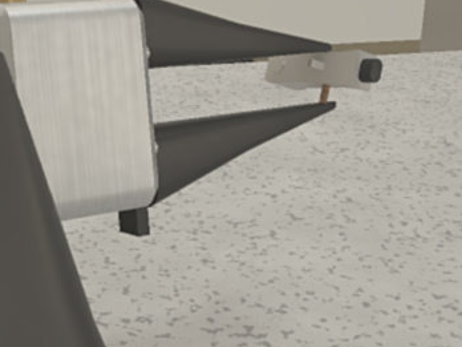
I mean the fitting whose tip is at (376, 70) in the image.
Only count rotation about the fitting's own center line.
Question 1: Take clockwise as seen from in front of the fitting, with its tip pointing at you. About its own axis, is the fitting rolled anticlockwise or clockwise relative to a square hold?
clockwise

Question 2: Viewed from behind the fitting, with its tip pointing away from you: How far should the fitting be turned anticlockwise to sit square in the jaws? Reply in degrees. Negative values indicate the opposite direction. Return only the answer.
-19

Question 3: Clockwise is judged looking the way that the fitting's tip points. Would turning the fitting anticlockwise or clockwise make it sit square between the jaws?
clockwise

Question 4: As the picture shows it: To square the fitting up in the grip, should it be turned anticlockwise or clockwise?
anticlockwise
